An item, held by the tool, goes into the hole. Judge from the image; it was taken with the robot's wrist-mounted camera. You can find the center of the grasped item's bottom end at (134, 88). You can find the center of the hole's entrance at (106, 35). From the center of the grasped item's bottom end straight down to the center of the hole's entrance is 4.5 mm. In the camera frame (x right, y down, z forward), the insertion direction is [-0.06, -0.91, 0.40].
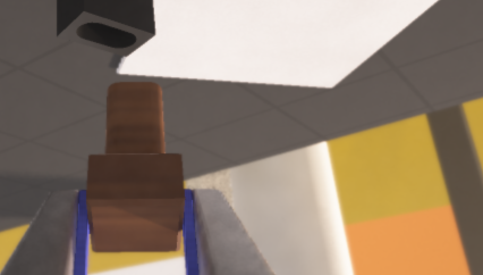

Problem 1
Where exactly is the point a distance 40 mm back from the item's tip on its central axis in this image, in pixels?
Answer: (135, 223)

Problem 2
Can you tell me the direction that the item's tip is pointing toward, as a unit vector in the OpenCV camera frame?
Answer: [-0.01, -0.73, 0.69]

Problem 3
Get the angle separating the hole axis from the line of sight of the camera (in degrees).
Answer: 59°

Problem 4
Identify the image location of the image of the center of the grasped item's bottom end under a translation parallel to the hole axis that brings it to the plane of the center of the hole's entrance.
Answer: (133, 73)

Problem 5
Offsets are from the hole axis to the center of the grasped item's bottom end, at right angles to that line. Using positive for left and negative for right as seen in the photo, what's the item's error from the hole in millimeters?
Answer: -5.9 mm

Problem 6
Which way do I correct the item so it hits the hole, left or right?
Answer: left

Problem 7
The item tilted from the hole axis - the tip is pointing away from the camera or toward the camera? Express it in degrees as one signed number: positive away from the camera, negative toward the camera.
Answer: 20

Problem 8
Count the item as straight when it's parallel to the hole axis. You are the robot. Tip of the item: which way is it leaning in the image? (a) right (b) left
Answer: a

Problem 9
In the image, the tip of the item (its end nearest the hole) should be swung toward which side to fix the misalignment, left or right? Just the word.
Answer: left

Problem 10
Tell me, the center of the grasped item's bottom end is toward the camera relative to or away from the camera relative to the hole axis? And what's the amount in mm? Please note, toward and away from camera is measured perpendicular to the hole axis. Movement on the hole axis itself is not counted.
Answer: away, 19.1 mm

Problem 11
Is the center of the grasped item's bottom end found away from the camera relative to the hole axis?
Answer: yes

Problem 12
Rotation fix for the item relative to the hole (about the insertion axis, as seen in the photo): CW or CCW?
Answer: CW
